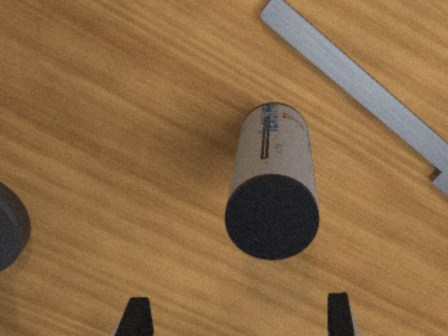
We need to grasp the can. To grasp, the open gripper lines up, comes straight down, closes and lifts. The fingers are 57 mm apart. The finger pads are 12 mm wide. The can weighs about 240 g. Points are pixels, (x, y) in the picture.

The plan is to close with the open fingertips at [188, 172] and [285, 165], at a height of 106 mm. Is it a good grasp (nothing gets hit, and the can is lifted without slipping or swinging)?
No.
